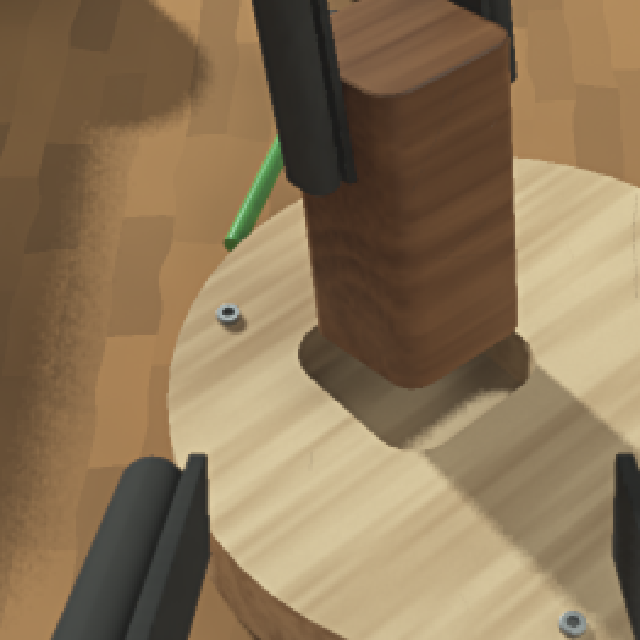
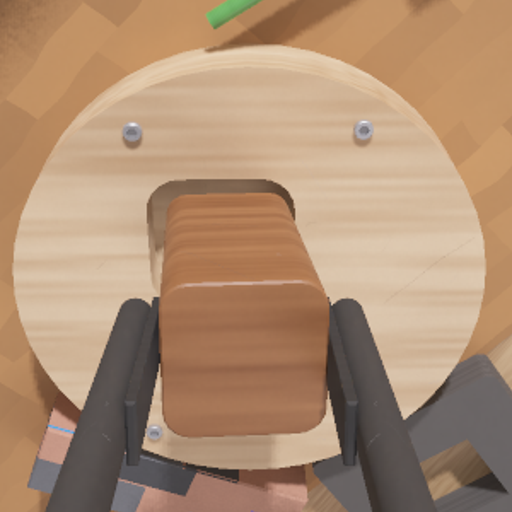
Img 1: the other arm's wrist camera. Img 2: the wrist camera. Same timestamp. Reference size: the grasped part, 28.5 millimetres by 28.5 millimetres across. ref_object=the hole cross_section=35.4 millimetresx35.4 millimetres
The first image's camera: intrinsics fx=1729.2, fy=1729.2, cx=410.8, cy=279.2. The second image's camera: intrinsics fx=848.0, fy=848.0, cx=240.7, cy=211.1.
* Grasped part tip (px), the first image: (418, 325)
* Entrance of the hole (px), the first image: (416, 356)
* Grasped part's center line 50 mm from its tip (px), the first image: (399, 85)
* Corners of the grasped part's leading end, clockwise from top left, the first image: (307, 327), (423, 259), (530, 323), (412, 398)
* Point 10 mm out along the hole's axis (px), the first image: (417, 320)
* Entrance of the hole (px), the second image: (221, 245)
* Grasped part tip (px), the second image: (228, 251)
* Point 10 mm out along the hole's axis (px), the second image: (220, 266)
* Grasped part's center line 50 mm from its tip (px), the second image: (241, 340)
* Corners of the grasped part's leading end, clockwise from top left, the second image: (165, 194), (288, 191), (287, 306), (169, 309)
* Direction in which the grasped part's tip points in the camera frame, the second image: [-0.06, -0.27, 0.96]
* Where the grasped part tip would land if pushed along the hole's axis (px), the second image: (228, 239)
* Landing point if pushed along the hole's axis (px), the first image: (417, 346)
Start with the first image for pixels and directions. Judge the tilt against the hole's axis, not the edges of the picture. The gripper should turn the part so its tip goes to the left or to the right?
So the tip goes to the left.
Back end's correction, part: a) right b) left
a
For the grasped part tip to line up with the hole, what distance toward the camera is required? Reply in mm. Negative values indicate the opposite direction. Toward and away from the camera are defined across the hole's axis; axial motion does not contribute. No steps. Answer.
2.3
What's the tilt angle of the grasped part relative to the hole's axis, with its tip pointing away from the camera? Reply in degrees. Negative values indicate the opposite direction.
-11
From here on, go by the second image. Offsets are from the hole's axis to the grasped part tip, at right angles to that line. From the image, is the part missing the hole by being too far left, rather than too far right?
No
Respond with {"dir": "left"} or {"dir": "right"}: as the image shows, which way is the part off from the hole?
{"dir": "right"}
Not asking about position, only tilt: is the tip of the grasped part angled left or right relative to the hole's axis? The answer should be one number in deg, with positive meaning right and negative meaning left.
-3
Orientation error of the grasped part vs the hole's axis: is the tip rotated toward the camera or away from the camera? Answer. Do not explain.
Away
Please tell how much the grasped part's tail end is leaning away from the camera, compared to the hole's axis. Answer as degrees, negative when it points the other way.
-12
